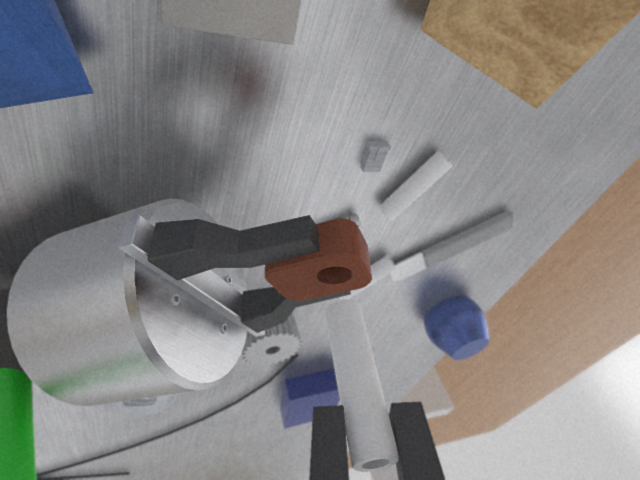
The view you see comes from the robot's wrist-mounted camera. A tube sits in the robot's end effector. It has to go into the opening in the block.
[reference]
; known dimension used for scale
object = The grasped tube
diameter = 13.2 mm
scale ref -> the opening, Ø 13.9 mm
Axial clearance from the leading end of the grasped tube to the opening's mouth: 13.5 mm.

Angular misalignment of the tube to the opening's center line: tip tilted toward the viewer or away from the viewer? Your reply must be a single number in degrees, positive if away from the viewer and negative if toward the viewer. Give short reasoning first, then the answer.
If it were straight, the tube would be seen about 66° from end-on
It's seen about 55° from end-on
Its rear end leans 66 - 55 = 11° toward the viewer, so its tip points away from the viewer
Answer: 11
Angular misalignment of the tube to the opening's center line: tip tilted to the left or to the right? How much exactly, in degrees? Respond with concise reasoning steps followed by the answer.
Tip at (342, 310)
50 mm back along its center line: (374, 458)
If it were straight, that would be at (355, 468)
The difference has a component of 19.1 px to the right
At about 3.53 px/mm, that's 19.1 / 3.53 = 5.4 mm
Its rear end leans asin(5.4 / 50) = 6° that way, so its tip points to the left
Answer: left, 6 deg
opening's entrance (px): (334, 275)
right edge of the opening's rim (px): (352, 274)
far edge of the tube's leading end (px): (343, 320)
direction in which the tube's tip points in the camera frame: [-0.13, -0.69, 0.71]
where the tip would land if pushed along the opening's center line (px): (340, 278)
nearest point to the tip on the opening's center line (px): (336, 308)
